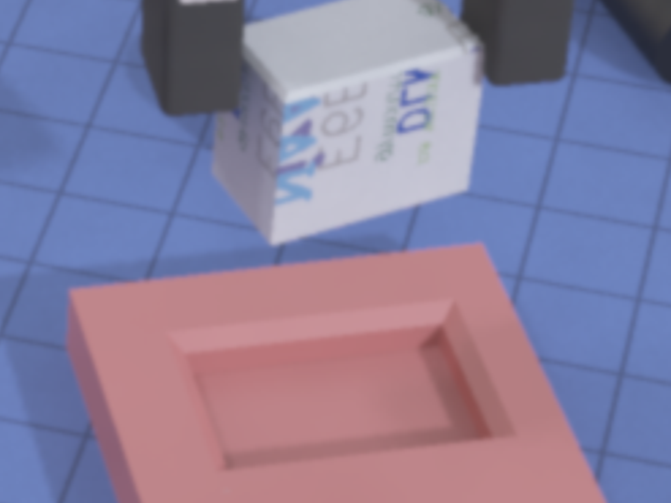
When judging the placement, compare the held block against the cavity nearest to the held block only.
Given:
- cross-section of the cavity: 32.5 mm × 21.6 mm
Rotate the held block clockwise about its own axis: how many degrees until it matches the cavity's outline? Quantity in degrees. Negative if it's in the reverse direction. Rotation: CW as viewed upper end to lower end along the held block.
14
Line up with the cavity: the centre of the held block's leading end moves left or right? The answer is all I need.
Right
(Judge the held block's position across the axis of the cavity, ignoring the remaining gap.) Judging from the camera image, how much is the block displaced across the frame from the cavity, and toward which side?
2.6 mm toward the left
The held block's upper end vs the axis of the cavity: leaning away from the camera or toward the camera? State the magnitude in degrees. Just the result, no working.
0°
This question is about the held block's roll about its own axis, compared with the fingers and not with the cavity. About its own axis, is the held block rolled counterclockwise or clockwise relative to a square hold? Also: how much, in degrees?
16° counterclockwise
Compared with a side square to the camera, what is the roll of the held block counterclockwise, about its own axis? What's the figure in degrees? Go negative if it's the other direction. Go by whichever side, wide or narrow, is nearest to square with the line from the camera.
33
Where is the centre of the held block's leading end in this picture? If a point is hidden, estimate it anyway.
(338, 186)
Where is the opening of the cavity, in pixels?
(338, 383)
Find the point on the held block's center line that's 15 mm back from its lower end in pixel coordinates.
(350, 80)
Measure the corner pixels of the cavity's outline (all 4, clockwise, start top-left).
(185, 340), (443, 311), (495, 426), (229, 458)
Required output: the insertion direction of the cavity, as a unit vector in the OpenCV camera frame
[0.01, 0.73, 0.68]
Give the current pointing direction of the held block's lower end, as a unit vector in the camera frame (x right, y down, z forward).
[0.01, 0.73, 0.68]
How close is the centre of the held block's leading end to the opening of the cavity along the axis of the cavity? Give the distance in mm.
29.1 mm
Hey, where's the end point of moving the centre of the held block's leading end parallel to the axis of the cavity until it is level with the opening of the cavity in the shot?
(316, 377)
